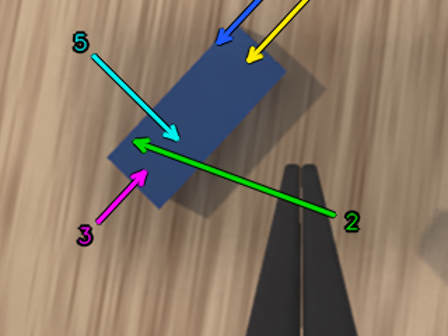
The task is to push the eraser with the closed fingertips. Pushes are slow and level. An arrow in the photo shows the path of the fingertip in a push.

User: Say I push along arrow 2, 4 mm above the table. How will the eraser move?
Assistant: It slides, and turns clockwise by about 40° (seen from above).
